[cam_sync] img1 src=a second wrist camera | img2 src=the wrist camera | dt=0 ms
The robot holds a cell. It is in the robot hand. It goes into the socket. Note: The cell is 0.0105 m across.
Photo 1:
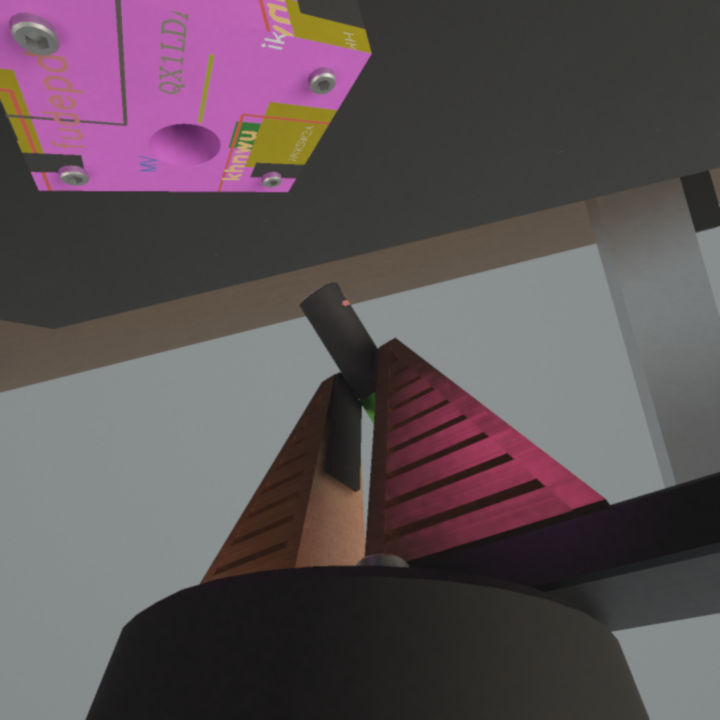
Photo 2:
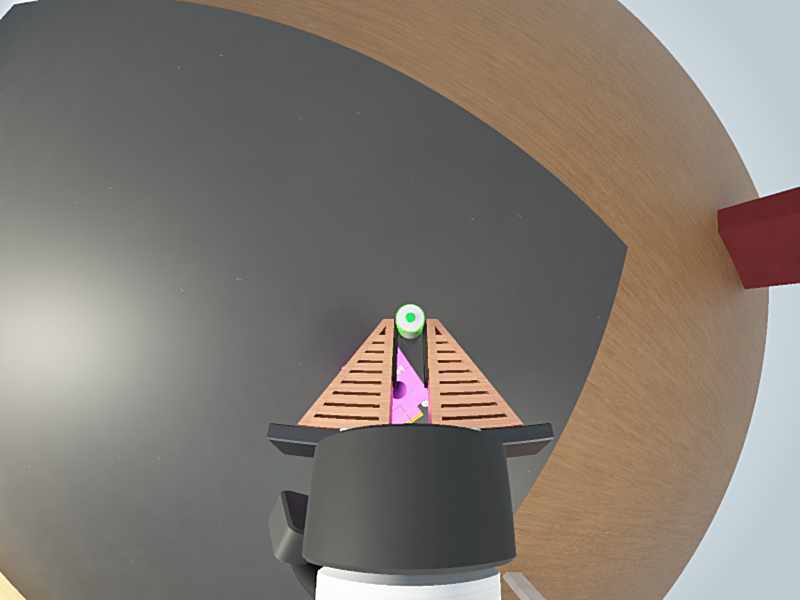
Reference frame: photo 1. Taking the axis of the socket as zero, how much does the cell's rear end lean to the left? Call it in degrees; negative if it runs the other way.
-18
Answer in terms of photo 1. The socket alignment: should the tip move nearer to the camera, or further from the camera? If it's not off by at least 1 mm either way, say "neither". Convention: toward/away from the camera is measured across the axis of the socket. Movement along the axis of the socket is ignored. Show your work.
Photo 1: tip at (317, 293), socket at (186, 146)
Photo 2: tip at (410, 335), socket at (397, 390)
Let g be the gap along the axis, d the offset away from photo 1's camera, and s the offset to the right in photo 1
s ≈ 17.3 mm
In photo 1 it looks 32.3 mm out along the axis: 0.84 g + 0.54 d - 0.07 s = 32.3
In photo 2 it looks 23.2 mm across the axis (right is positive): 0.97 d - 0.23 s = 23.2
Solving: g = 21.9 mm, d = 28.0 mm
So: nearer
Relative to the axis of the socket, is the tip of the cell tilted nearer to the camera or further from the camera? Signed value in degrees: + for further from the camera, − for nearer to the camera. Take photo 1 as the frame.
-1
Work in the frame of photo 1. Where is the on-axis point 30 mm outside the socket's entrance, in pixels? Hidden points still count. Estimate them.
(231, 323)
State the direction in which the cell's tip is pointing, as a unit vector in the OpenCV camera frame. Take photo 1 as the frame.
[-0.53, -0.85, -0.04]
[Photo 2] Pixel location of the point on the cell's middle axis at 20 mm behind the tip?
(410, 328)
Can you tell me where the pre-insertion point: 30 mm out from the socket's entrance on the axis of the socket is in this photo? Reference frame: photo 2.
(410, 403)
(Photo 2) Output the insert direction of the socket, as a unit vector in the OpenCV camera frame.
[-0.21, 0.06, 0.98]
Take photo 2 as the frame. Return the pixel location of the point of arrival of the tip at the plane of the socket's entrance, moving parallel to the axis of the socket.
(400, 333)
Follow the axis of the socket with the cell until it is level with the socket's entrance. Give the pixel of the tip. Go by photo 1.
(294, 204)
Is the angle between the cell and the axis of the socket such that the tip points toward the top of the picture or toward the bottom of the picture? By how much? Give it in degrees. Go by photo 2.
11 degrees down
